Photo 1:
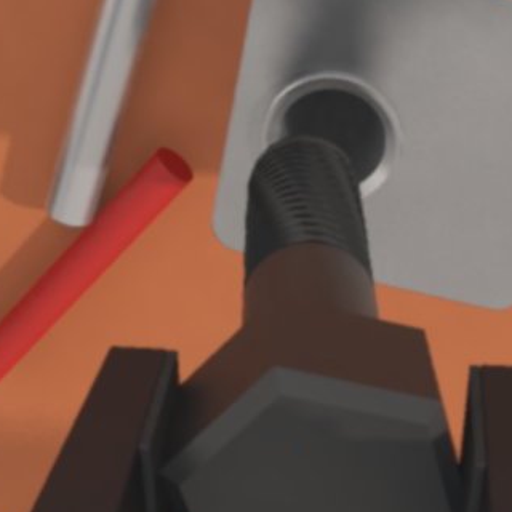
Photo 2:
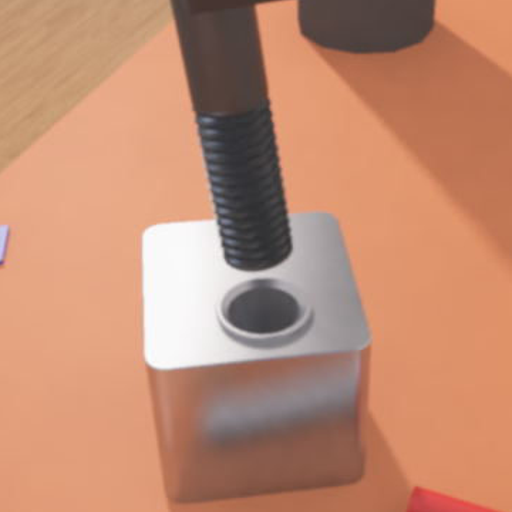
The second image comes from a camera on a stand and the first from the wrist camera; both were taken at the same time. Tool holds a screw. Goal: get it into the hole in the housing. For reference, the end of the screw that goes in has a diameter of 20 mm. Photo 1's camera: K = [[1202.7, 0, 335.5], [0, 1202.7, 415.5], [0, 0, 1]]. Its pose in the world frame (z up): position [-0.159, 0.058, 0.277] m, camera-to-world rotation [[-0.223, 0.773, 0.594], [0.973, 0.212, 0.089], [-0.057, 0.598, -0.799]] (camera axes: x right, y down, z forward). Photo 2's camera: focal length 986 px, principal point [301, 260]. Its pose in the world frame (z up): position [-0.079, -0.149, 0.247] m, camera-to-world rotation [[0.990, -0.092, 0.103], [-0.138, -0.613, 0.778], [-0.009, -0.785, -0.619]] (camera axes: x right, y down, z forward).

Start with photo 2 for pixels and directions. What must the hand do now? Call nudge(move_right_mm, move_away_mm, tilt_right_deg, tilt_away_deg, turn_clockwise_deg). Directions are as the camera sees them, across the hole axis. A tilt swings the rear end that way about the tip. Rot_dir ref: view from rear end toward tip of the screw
nudge(0.8, 4.0, 6, -4, 0)
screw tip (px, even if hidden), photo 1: [303, 187]
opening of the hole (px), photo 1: [330, 145]
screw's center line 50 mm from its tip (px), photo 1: [310, 316]
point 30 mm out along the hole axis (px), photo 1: [320, 217]
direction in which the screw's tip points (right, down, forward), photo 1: [-0.04, -0.53, 0.85]
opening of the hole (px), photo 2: [263, 305]
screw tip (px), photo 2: [258, 252]
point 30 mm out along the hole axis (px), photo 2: [259, 221]
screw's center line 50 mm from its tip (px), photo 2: [227, 84]
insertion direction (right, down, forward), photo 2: [0.01, 0.79, 0.62]
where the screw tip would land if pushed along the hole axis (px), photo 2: [261, 314]
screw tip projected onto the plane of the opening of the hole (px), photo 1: [312, 135]
